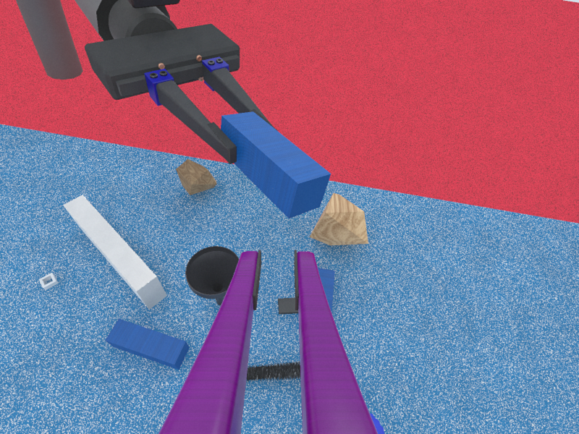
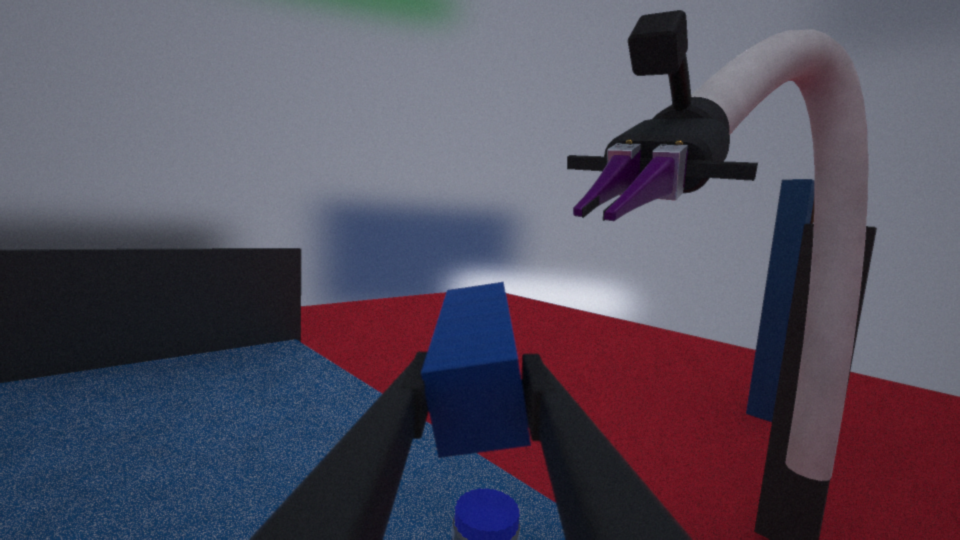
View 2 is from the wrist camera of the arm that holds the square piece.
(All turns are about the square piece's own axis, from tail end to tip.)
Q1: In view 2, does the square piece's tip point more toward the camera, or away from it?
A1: Away
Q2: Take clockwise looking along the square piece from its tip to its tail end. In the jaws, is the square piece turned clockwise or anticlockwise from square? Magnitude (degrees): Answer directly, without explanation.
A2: Clockwise, 10°
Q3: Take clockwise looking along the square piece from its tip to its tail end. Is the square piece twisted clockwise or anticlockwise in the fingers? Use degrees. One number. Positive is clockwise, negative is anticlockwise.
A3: 10
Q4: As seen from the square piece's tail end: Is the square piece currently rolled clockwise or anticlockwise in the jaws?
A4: Anticlockwise
